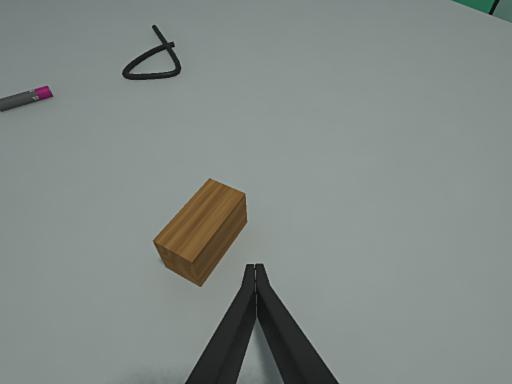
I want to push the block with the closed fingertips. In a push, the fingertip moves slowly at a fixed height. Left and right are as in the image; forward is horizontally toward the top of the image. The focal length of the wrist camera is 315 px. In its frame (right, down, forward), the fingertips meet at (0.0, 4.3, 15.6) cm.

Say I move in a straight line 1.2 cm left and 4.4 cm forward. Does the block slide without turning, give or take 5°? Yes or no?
No
